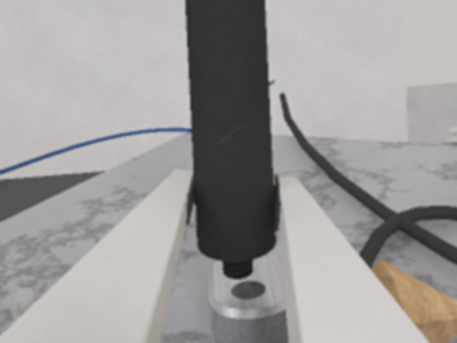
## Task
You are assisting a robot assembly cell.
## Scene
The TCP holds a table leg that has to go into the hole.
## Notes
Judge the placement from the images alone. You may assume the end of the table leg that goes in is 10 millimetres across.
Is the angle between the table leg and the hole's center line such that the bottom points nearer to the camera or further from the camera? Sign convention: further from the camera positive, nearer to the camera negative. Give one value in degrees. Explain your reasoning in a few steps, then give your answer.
If it were straight, the table leg would be seen about 62° from end-on
It's seen about 60° from end-on
Its top leans 62 - 60 = 2° nearer to the camera, so its bottom points further from the camera
=> +2
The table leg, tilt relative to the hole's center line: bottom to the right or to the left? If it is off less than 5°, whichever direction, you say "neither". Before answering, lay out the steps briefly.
Bottom at (238, 271)
50 mm back along its center line: (230, 117)
If it were straight, that would be at (224, 116)
The difference has a component of 6.1 px to the right
At about 3.35 px/mm, that's 6.1 / 3.35 = 1.8 mm
Its top leans asin(1.8 / 50) = 2° that way, so its bottom points to the left
=> neither
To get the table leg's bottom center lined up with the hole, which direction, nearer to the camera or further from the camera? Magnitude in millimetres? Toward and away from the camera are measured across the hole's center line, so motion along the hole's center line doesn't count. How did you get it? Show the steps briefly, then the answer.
Bottom at (238, 271), hole at (248, 289)
Gap along the axis ≈ 6.2 mm
Pushed straight in, it lands at (239, 290)
Its miss has a component of 0.5 px further from the camera
Scale that way ≈ 1.68 px/mm
Offset = 0.5 / 1.68 = 0.3 mm
=> nearer, 0.3 mm
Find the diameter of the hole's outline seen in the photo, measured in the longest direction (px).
35 px
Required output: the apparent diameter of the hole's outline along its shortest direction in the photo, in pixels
19 px
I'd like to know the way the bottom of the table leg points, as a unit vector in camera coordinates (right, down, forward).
[0.04, 0.98, 0.19]
